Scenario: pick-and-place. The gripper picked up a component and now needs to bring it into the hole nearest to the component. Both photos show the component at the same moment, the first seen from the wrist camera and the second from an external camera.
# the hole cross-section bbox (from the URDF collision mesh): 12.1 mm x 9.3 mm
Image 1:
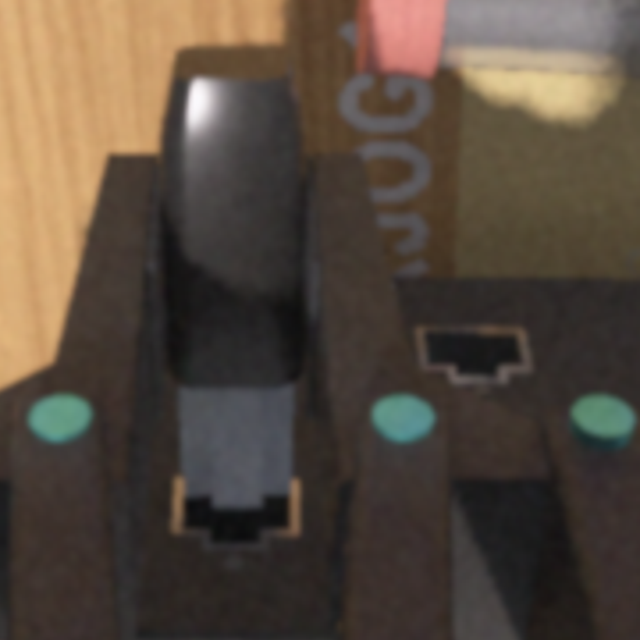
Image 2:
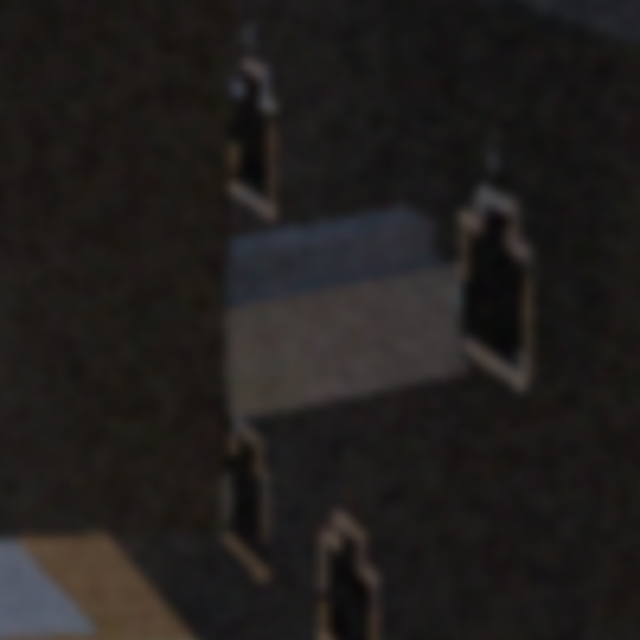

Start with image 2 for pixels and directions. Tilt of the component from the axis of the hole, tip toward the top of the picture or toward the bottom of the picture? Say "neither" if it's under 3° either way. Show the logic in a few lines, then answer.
Tip at [431, 301]
10 mm back along its center line: [274, 331]
If it were straight, that would be at [272, 304]
The difference has a component of 27.2 px toward the bottom of the picture
At about 16.66 px/mm, that's 27.2 / 16.66 = 1.6 mm
Its back end leans asin(1.6 / 10) = 9° that way, so its tip points toward the top of the picture
So: Up
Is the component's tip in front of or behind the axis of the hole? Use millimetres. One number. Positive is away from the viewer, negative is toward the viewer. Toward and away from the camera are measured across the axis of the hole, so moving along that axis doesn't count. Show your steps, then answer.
Image 2: tip at [431, 301], hole at [493, 298]
Image 1: tip at [237, 479], hole at [236, 506]
Let g be the gap along the axis, d the offset away from image 2's camera, and s the offset downward in image 2
s ≈ 0.1 mm
In image 2 it looks 3.8 mm out along the axis: 0.95 g + 0.32 d = 3.8
In image 1 it looks 0.2 mm across the axis (right is positive): 0.98 d - 0.18 s = 0.2
Solving: g = 3.9 mm, d = 0.2 mm
So: 0.2
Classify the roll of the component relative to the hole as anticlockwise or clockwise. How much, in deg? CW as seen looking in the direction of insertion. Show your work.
Across its tip, its midline runs from [422, 231] to [440, 370]
Matched to the hole, that would run from [422, 231] to [439, 370]
So it's rolled about 1° anticlockwise
So: Anticlockwise, 1°
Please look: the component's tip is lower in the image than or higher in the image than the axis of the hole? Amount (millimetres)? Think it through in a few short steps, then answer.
Tip at [431, 301], hole at [493, 298]
Gap along the axis ≈ 4.0 mm
Pushed straight in, it lands at [492, 299]
Its miss has a component of 1.1 px toward the bottom of the picture
Scale that way ≈ 16.28 px/mm
Offset = 1.1 / 16.28 = 0.1 mm
So: Lower, 0.1 mm
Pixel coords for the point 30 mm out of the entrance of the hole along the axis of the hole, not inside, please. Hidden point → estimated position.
[6, 309]
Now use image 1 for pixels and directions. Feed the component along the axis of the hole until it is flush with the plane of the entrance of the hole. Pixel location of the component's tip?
[237, 506]
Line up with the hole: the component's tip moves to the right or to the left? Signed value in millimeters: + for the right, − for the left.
-0.2
